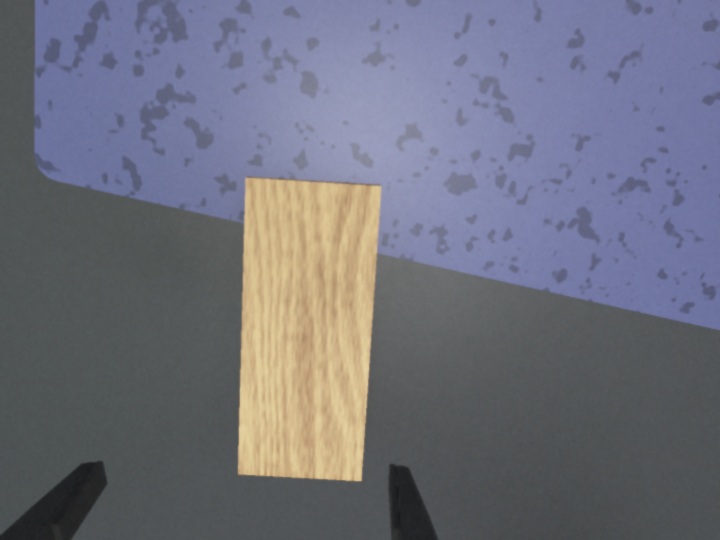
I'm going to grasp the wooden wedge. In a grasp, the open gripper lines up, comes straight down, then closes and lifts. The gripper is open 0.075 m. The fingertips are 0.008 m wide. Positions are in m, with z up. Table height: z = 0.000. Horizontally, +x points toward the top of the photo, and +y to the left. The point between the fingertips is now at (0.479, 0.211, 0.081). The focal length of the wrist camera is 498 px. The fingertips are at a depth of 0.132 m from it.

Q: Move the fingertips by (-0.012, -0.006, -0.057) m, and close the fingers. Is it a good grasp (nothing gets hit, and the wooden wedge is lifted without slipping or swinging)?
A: No.

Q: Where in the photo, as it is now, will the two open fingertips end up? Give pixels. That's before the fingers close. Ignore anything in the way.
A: (199, 387) and (396, 389)

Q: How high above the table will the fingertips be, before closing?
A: 0.024 m

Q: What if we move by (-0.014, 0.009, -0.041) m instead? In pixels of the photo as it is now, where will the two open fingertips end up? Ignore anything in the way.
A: (143, 417) and (356, 420)

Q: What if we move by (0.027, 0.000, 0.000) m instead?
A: (86, 383) and (390, 386)

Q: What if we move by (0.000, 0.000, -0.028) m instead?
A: (149, 407) and (384, 409)

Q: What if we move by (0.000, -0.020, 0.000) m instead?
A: (182, 472) and (465, 475)

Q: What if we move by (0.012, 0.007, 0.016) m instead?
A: (30, 481) and (359, 485)
